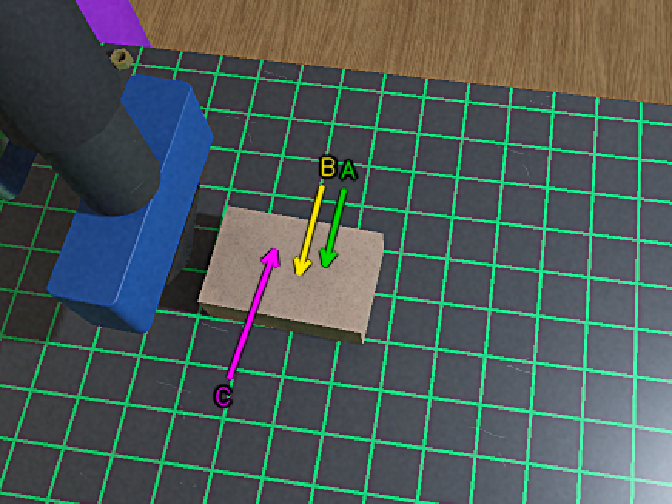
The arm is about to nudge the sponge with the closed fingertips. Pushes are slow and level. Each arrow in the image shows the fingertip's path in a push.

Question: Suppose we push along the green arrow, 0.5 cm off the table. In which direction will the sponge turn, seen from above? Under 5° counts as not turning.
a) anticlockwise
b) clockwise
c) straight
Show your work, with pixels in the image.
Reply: The push goes from (343, 190) to (325, 264).
In the image, it goes mostly down.
The center of mass is at (294, 275). Projected to the push's height, it's at (296, 280).
The push's line passes right of the center of mass.
Pushing down, right of the center of mass, turns it clockwise.
Answer: b
